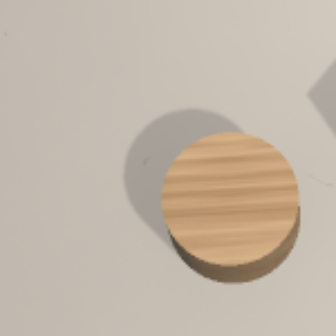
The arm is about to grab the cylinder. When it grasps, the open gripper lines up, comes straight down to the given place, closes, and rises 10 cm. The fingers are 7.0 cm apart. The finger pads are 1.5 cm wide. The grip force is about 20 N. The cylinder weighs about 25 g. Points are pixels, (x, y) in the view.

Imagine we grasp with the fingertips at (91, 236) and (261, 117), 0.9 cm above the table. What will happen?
It slips out as the fingers close.
